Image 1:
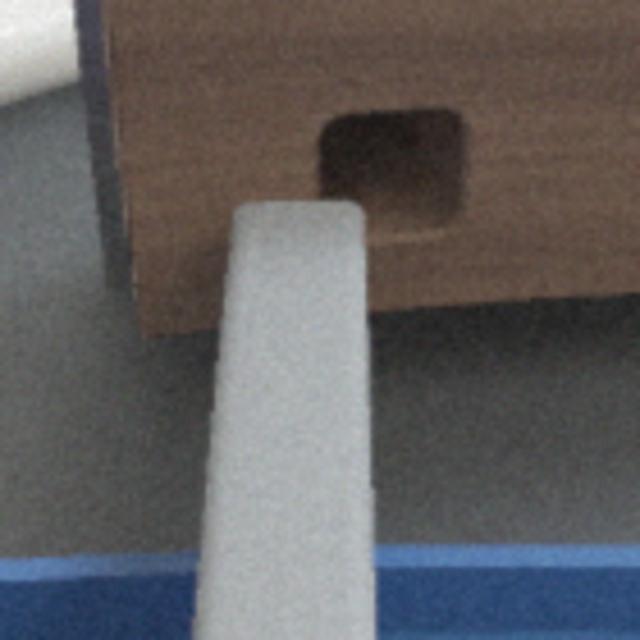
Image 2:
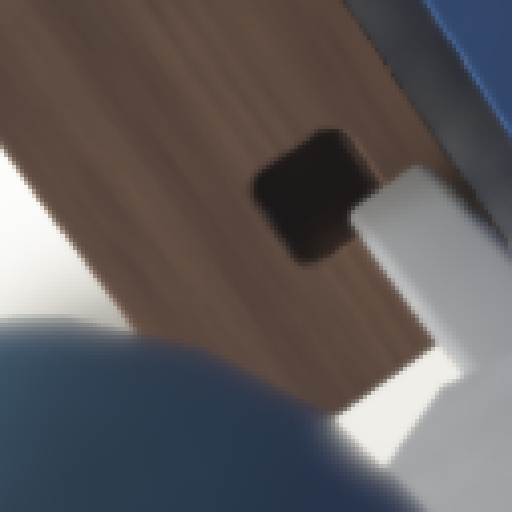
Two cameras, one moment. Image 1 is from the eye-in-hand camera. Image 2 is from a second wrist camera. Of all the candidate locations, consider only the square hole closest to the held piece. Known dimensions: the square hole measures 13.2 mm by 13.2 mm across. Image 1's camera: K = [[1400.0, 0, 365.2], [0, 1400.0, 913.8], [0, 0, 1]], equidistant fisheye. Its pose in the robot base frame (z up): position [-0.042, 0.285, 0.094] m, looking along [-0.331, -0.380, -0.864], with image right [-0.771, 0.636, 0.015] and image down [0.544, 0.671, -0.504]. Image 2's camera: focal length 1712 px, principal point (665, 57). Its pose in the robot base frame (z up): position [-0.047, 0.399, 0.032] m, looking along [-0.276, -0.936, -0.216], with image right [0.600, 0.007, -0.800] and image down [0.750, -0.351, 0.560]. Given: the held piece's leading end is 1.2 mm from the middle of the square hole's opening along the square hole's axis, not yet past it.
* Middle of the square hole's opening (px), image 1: (391, 178)
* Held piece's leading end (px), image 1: (299, 254)
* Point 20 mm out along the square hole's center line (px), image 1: (445, 298)
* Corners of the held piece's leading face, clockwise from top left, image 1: (232, 203), (363, 201), (362, 305), (238, 306)
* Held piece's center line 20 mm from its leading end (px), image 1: (294, 386)
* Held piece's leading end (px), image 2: (410, 223)
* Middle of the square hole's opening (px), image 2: (322, 196)
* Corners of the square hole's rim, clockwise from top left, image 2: (244, 183), (337, 120), (398, 208), (307, 272)
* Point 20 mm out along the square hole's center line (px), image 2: (340, 218)
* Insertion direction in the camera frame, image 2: [-0.29, -0.05, 0.96]
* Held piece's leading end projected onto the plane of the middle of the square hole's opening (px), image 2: (409, 221)
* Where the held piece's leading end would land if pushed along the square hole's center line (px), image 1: (296, 248)

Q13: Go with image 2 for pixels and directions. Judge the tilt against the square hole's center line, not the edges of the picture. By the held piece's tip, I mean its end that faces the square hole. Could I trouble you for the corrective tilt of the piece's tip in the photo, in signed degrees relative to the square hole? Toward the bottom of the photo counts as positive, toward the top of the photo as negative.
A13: +9°

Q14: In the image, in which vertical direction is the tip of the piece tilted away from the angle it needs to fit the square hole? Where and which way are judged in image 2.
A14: Up

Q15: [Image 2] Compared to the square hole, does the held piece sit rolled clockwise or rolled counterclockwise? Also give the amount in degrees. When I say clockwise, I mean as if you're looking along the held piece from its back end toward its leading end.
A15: 0°

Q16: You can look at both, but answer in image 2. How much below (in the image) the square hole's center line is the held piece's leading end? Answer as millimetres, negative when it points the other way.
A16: 4

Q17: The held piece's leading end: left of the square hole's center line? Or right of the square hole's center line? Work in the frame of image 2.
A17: Right

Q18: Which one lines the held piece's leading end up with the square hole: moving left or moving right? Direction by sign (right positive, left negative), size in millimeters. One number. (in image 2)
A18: -10

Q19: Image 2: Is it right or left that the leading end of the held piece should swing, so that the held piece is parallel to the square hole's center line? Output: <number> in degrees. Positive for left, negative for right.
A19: -6
